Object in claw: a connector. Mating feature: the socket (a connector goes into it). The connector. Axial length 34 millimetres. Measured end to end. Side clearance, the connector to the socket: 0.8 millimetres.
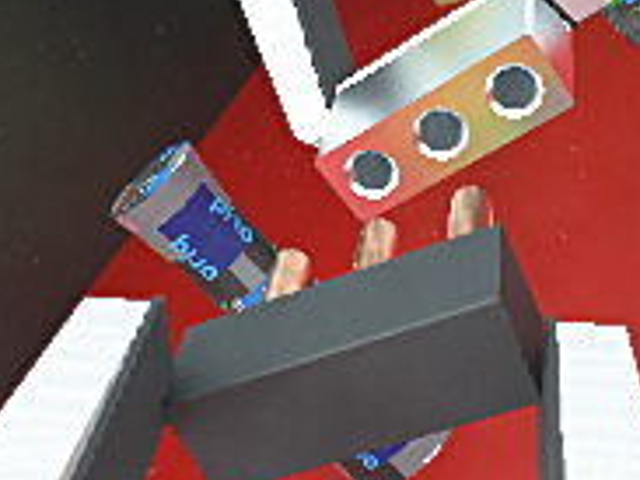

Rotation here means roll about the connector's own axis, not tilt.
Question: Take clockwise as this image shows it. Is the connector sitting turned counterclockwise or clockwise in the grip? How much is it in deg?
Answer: Counterclockwise, 24.0°

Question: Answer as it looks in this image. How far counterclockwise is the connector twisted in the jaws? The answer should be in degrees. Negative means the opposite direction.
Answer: 24.0

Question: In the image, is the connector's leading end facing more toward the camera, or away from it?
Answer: Away

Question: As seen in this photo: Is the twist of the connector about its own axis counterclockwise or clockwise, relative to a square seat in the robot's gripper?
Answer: Counterclockwise
